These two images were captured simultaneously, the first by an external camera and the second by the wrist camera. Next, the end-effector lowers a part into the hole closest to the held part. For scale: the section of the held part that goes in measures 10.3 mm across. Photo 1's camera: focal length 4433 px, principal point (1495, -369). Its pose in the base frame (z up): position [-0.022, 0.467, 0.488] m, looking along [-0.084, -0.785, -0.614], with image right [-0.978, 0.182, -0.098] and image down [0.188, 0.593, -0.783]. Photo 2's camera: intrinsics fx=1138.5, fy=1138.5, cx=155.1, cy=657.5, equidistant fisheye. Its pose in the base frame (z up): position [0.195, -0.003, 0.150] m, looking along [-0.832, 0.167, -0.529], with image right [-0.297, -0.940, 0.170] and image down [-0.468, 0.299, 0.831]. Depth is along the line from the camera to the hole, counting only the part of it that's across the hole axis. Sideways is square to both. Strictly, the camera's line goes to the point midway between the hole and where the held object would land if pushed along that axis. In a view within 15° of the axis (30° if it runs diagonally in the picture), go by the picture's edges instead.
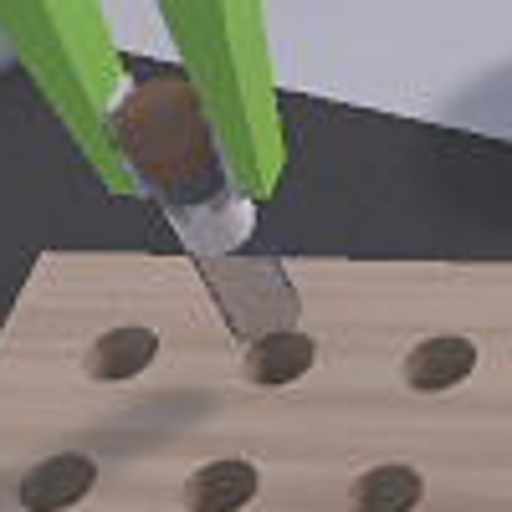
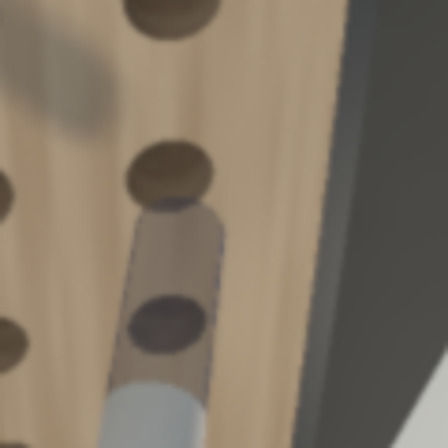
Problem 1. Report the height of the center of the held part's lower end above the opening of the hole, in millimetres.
9.5 mm
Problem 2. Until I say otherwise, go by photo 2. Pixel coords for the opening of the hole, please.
(169, 177)
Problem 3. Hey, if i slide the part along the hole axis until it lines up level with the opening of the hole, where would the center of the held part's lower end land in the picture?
(166, 182)
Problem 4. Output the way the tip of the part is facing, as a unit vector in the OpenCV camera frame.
[0.11, -0.90, 0.43]
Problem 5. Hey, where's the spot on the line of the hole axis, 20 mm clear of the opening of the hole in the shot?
(203, 276)
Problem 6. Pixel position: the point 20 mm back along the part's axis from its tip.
(162, 355)
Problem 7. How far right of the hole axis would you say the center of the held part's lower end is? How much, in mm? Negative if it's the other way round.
-0.6
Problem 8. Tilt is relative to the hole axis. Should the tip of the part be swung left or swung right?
It should be swung left.
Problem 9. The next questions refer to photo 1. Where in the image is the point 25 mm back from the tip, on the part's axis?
(221, 232)
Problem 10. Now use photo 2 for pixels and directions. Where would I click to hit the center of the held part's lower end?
(180, 226)
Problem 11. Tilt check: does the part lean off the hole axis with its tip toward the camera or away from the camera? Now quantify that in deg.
toward, 2°
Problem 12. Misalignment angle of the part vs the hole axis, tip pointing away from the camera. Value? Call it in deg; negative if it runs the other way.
-2
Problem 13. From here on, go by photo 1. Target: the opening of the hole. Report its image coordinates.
(278, 358)
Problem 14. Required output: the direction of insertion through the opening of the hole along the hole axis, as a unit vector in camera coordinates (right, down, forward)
[0.10, 0.78, 0.61]
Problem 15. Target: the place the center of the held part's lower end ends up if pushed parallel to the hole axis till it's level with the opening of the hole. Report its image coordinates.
(282, 360)
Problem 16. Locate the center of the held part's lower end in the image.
(264, 315)
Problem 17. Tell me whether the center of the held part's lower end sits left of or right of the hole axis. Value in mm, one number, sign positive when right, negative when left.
0.4
